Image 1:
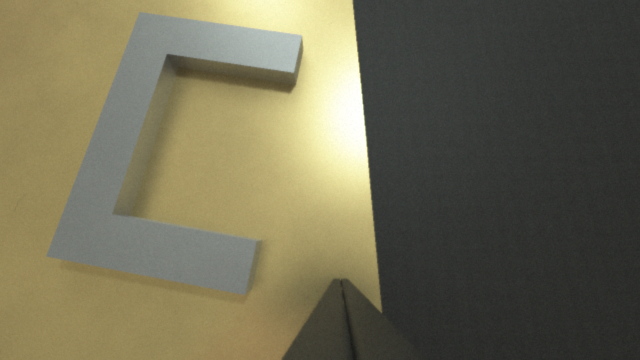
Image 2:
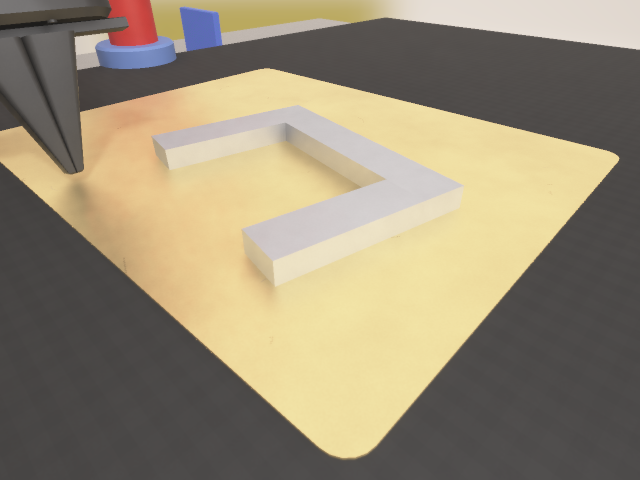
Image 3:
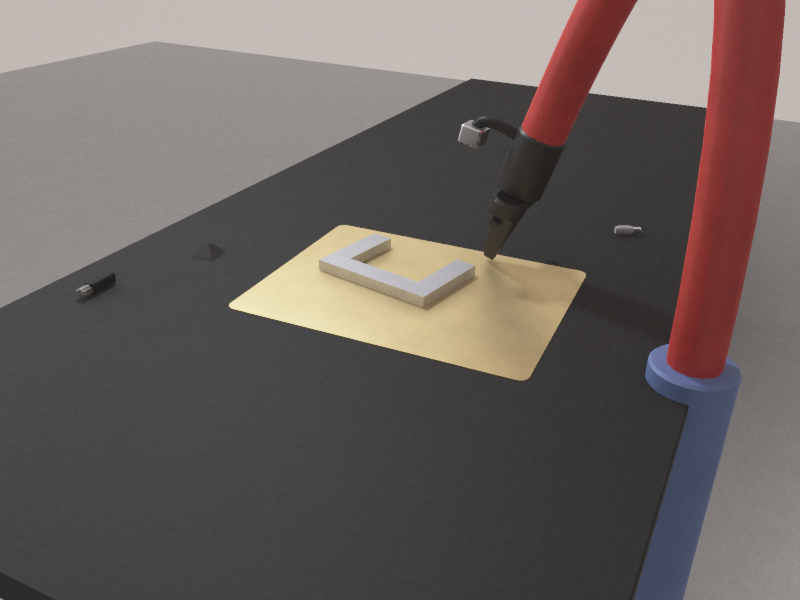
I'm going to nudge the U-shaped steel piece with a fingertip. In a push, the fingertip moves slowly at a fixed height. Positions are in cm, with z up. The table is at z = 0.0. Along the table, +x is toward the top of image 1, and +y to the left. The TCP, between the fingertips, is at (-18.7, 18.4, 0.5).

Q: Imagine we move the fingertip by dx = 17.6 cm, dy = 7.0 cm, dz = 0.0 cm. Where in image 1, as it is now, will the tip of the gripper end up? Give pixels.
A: (238, 26)

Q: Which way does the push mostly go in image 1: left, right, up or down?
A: up

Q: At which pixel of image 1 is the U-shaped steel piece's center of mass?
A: (170, 136)

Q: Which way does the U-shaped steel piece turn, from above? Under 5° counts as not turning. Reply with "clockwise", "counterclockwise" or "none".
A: counterclockwise

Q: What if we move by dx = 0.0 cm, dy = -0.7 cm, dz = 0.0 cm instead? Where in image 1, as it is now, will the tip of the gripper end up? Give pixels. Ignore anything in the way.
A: (352, 289)

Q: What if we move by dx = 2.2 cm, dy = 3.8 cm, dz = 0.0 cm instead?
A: (276, 249)
